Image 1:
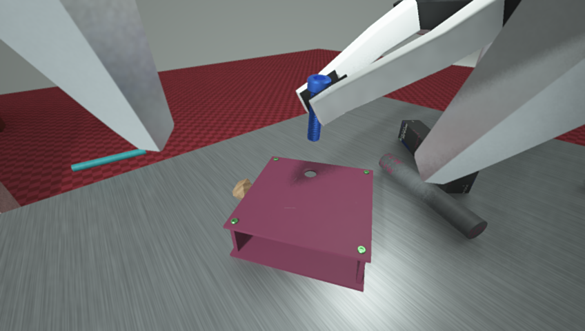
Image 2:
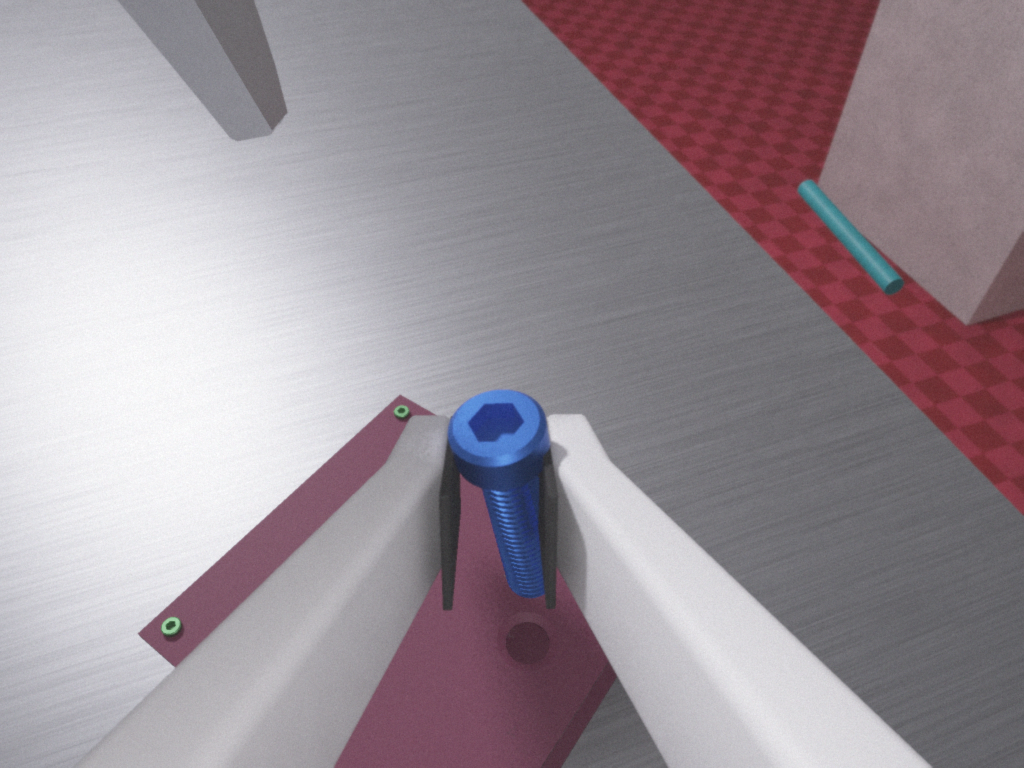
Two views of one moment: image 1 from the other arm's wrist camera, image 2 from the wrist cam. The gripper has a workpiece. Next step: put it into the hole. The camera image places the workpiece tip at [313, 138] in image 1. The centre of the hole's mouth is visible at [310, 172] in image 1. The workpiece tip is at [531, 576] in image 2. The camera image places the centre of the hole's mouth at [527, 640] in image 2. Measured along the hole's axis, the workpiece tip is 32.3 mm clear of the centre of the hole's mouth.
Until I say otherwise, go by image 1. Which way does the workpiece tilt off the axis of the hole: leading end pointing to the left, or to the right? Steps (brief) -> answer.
Leading end at [313, 138]
30 mm back along its center line: [316, 102]
If it were straight, that would be at [314, 100]
The difference has a component of 2.3 px to the right
At about 1.42 px/mm, that's 2.3 / 1.42 = 1.6 mm
Its tail end leans asin(1.6 / 30) = 3° that way, so its leading end points to the left
Answer: Left

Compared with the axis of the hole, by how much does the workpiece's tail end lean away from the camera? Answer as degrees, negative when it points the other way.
-8

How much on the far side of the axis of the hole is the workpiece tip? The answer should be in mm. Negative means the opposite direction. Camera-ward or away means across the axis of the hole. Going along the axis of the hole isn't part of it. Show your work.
Image 1: leading end at [313, 138], hole at [310, 172]
Image 2: leading end at [531, 576], hole at [527, 640]
Let g be the gap along the axis, d the offset away from image 1's camera, and s the offset to the right in image 1
s ≈ 1.4 mm
In image 1 it looks 26.9 mm out along the axis: 0.82 g + 0.57 d = 26.9
In image 2 it looks 0.1 mm across the axis (right is positive): 0.94 d - 0.34 s = 0.1
Solving: g = 32.4 mm, d = 0.6 mm
Answer: 0.6

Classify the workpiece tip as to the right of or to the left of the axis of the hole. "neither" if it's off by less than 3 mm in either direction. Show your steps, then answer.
Leading end at [313, 138], hole at [310, 172]
Gap along the axis ≈ 32.3 mm
Pushed straight in, it lands at [312, 172]
Its miss has a component of 1.6 px to the right
Scale that way ≈ 1.18 px/mm
Offset = 1.6 / 1.18 = 1.4 mm
Answer: neither
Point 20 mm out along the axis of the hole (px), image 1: [311, 152]
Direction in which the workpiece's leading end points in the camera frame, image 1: [-0.01, 0.77, 0.64]
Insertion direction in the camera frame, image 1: [0.03, 0.85, 0.53]
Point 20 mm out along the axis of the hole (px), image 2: [530, 599]
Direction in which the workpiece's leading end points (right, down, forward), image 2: [0.13, 0.68, 0.72]
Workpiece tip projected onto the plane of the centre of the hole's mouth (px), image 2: [527, 647]

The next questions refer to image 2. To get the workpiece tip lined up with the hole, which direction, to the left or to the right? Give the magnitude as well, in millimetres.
Left, 0.1 mm
